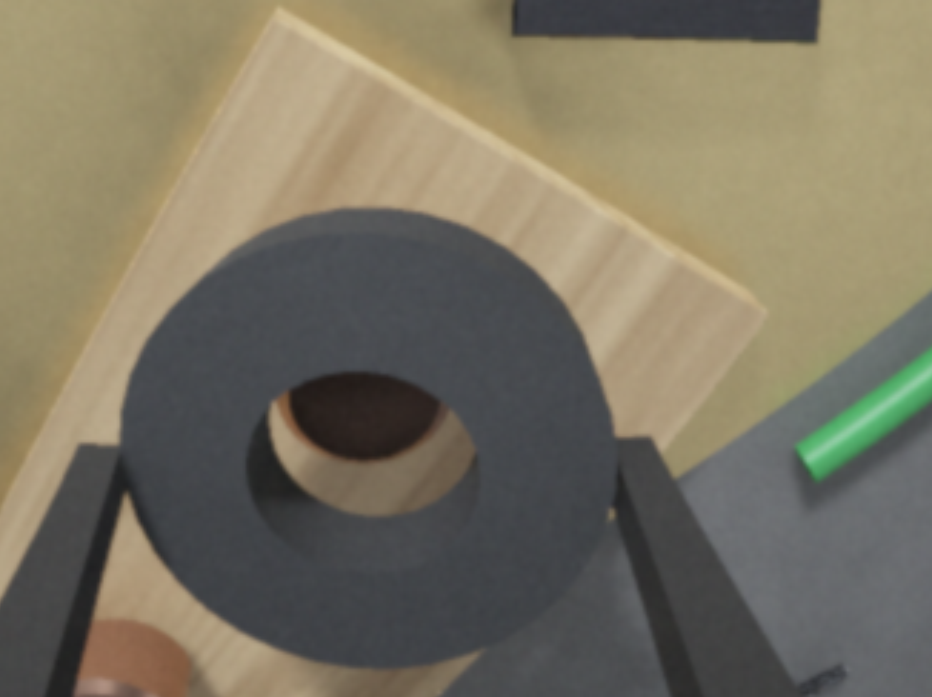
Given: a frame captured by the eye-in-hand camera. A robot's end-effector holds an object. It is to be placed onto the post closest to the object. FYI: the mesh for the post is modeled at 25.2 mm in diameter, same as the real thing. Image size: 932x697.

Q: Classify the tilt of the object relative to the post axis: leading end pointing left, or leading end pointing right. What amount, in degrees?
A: 7° right
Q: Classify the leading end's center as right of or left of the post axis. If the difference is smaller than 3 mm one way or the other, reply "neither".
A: neither
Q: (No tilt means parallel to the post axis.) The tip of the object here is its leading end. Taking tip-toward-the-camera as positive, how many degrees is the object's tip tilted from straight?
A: -8 degrees
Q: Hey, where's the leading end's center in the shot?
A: [373, 427]
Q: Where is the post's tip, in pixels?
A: [364, 399]
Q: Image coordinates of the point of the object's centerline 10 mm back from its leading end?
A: [365, 461]
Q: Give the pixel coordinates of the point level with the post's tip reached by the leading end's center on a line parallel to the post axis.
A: [372, 401]
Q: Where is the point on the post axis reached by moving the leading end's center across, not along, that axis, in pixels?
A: [365, 424]
